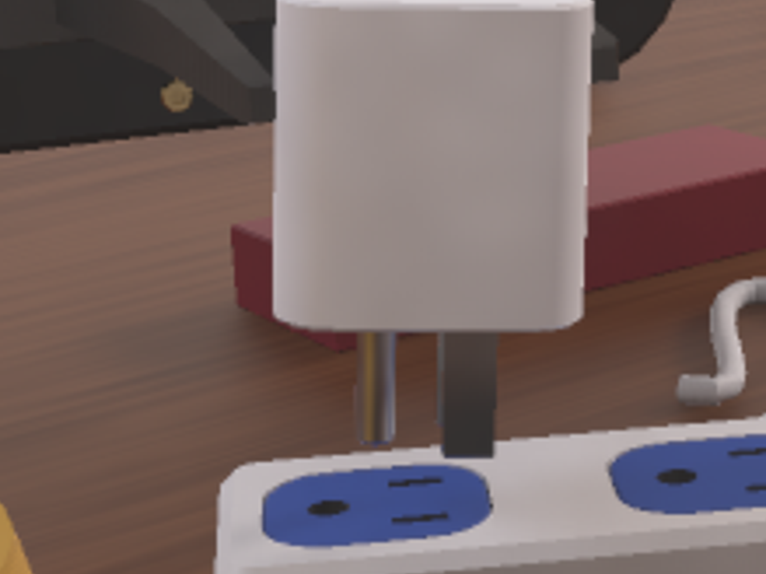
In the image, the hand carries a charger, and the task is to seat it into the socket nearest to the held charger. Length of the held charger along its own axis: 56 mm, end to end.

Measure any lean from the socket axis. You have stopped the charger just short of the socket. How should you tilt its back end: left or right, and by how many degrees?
Left, 5°

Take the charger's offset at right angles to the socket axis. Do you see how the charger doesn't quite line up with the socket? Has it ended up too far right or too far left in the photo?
It's ended up too far right.
